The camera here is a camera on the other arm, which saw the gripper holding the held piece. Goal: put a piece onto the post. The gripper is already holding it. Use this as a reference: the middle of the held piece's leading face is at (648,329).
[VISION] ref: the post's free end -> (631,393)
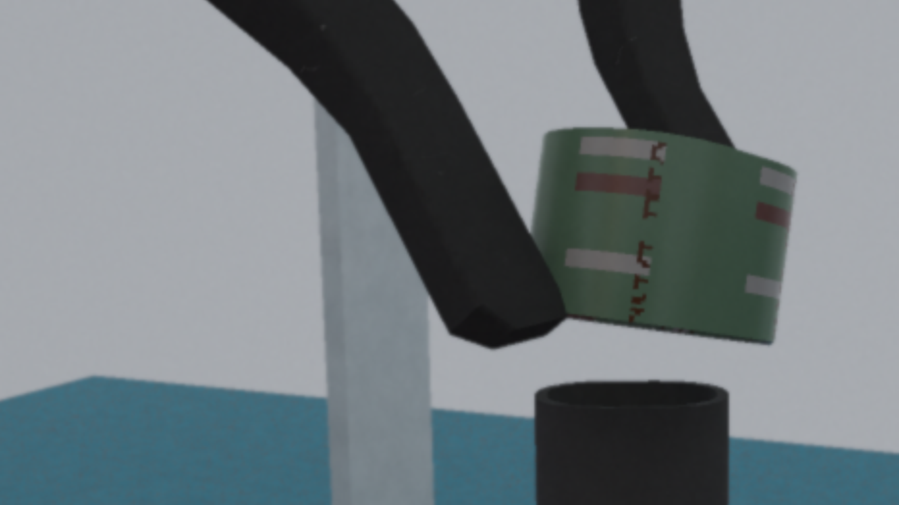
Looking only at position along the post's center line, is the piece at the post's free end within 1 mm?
No

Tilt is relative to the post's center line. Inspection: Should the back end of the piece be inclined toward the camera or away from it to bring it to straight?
The back end should be inclined 7° toward the camera.

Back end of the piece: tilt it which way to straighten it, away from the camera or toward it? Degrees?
Toward the camera, 7°

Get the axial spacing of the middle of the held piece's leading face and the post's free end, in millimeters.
6.9

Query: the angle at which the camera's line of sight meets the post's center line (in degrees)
80

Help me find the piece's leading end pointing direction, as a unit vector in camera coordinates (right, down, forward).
[-0.13, 0.99, 0.02]

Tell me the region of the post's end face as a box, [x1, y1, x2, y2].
[534, 380, 729, 408]

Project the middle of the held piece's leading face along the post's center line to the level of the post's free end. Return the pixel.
(648,417)

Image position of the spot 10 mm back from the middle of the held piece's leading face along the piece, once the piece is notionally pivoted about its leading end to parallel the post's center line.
(648,197)

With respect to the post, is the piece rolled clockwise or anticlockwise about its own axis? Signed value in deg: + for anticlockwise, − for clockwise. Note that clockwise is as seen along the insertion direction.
40

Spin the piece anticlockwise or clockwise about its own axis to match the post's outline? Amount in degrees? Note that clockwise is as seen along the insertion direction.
40° clockwise

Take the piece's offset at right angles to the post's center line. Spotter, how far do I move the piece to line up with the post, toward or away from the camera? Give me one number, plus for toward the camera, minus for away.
-10.6 mm

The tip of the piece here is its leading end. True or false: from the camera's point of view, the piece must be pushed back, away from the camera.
True

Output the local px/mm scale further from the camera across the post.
2.1

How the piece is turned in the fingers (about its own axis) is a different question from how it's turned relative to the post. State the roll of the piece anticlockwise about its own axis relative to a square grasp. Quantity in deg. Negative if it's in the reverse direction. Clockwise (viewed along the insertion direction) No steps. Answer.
-8

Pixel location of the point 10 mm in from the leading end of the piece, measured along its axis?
(665,199)
